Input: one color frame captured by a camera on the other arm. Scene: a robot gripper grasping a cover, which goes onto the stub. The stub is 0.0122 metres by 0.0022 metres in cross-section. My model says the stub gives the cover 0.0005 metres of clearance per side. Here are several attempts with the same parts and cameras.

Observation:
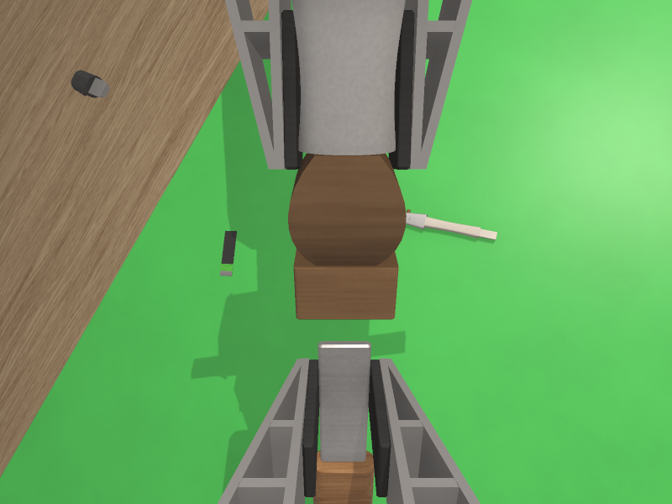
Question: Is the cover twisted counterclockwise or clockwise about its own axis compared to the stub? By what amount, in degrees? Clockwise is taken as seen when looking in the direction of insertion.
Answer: 0 degrees
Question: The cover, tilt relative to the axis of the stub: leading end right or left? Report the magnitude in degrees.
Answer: 0 degrees
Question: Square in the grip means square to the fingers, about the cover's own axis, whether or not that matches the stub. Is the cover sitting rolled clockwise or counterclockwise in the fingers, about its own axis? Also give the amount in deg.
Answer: 0 degrees
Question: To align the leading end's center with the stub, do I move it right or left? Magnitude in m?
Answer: 0.0000 m
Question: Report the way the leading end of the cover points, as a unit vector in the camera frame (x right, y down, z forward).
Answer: [0.00, 0.88, 0.48]
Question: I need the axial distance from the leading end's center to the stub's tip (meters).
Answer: 0.0102 m

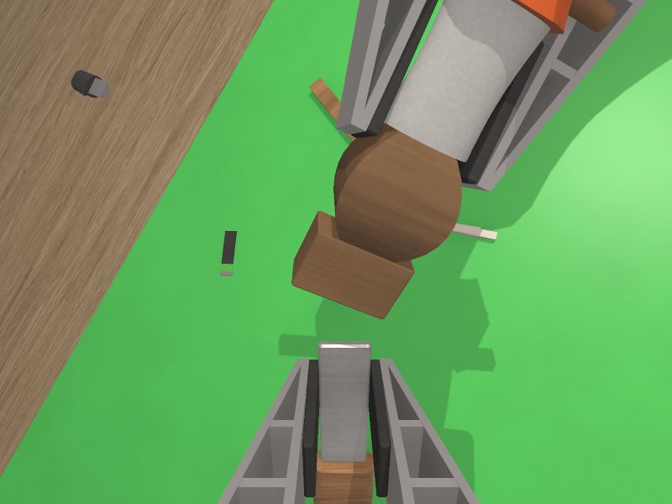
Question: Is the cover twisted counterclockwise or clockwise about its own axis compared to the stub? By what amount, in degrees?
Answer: Counterclockwise, 2 degrees
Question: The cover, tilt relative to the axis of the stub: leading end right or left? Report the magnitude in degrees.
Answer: Left, 26 degrees
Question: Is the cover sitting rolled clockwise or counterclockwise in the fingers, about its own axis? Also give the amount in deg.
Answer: 0 degrees
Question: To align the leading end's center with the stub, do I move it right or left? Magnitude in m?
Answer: Right, 0.0015 m
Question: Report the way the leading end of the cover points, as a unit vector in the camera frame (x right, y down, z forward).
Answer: [-0.44, 0.79, 0.42]
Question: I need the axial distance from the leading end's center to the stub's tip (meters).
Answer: 0.0158 m

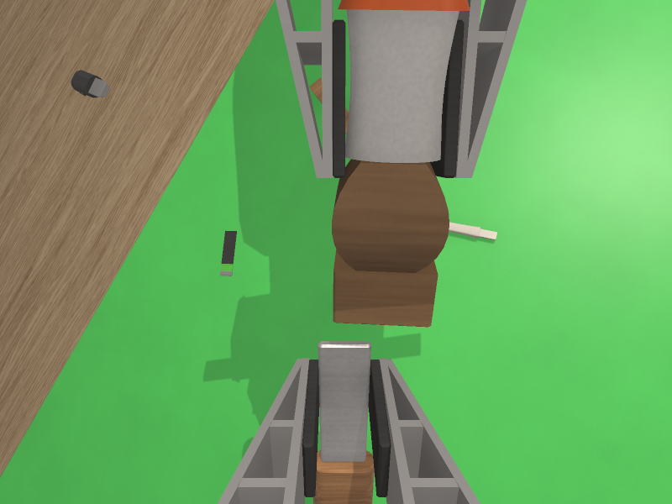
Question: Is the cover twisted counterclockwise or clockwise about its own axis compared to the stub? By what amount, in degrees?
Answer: Clockwise, 3 degrees
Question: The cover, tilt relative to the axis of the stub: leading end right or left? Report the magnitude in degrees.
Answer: Left, 1 degree
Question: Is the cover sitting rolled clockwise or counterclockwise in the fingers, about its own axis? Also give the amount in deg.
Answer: Clockwise, 3 degrees
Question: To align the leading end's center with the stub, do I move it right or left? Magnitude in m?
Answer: Left, 0.0078 m
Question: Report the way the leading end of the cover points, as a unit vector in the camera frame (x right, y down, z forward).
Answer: [-0.01, 0.88, 0.47]
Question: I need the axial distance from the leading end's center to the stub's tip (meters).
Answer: 0.0088 m

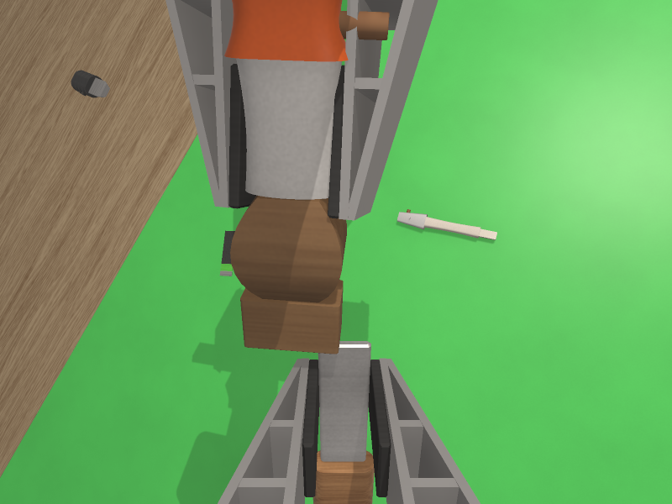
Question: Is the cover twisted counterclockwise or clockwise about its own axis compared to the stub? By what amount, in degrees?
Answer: Clockwise, 5 degrees
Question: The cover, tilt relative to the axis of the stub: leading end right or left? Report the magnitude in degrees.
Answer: Left, 2 degrees
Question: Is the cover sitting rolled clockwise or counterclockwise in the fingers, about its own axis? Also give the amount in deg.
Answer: Counterclockwise, 11 degrees
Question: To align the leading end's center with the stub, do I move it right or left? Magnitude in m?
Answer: Right, 0.0112 m
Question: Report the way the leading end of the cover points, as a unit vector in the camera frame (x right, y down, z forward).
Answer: [-0.03, 0.88, 0.47]
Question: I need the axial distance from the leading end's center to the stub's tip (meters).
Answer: 0.0021 m

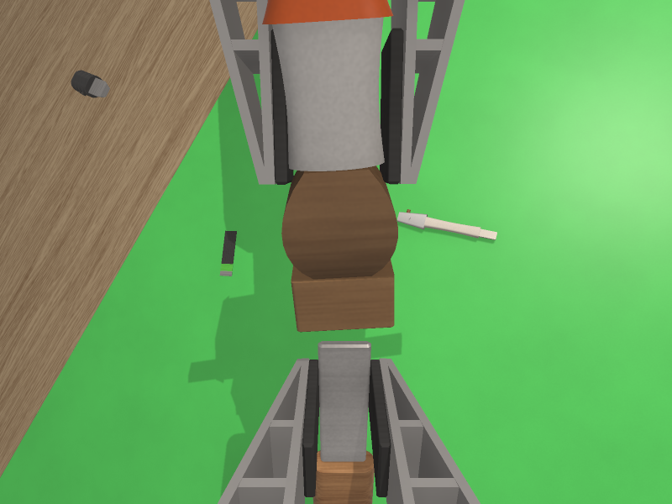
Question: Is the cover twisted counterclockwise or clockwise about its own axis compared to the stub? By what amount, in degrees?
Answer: Counterclockwise, 1 degree
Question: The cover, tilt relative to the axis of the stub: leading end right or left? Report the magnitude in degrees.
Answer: Right, 3 degrees
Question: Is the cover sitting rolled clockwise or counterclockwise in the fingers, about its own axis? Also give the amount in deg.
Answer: 0 degrees
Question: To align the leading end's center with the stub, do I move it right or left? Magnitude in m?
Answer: 0.0000 m
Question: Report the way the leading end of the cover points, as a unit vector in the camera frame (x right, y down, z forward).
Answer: [0.06, 0.87, 0.48]
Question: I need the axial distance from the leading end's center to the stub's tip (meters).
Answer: 0.0076 m

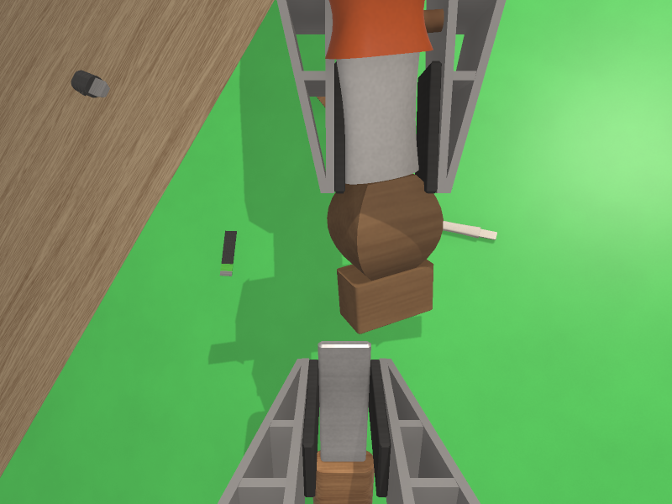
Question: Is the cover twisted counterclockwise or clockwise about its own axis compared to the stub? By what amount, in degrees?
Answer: Counterclockwise, 25 degrees
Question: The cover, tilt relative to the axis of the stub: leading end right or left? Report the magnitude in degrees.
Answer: Right, 4 degrees
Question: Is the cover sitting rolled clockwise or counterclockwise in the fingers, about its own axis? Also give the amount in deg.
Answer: Counterclockwise, 25 degrees
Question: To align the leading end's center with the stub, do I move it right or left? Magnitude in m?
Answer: Left, 0.0094 m
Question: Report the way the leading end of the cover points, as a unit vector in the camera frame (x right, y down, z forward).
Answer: [0.07, 0.90, 0.43]
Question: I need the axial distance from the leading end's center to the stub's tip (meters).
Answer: 0.0016 m

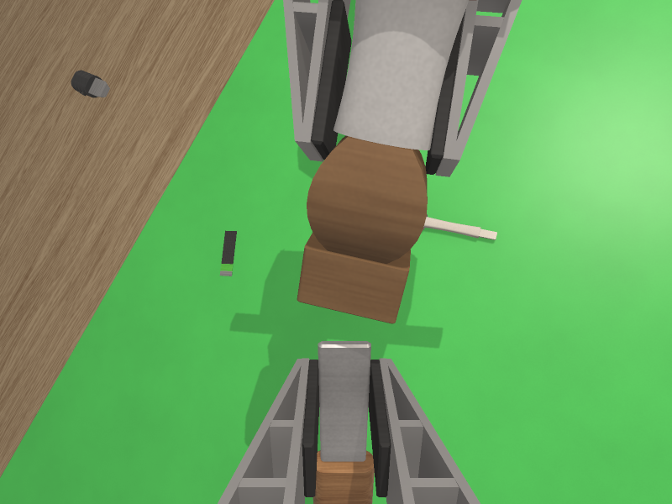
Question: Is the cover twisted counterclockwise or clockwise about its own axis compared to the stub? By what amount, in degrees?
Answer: Clockwise, 10 degrees
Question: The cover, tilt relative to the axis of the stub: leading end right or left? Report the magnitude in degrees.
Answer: Left, 9 degrees
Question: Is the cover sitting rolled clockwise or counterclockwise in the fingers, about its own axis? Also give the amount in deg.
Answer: 0 degrees
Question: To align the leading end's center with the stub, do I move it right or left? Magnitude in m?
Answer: Left, 0.0008 m
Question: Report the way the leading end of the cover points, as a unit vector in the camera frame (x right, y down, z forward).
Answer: [-0.16, 0.88, 0.44]
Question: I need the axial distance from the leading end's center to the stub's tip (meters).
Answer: 0.0126 m

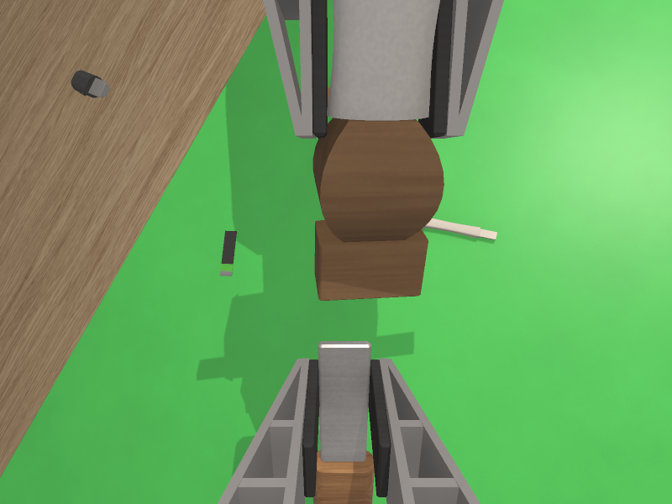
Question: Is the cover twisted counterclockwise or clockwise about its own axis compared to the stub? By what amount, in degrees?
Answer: Counterclockwise, 7 degrees
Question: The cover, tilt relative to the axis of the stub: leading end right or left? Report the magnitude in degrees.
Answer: Left, 2 degrees
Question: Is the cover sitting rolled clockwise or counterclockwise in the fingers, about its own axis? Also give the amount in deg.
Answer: Counterclockwise, 7 degrees
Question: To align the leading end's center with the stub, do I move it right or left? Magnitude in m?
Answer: Left, 0.0043 m
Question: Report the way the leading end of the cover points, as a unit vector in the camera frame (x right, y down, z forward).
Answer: [-0.03, 0.87, 0.50]
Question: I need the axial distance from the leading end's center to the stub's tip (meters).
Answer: 0.0168 m
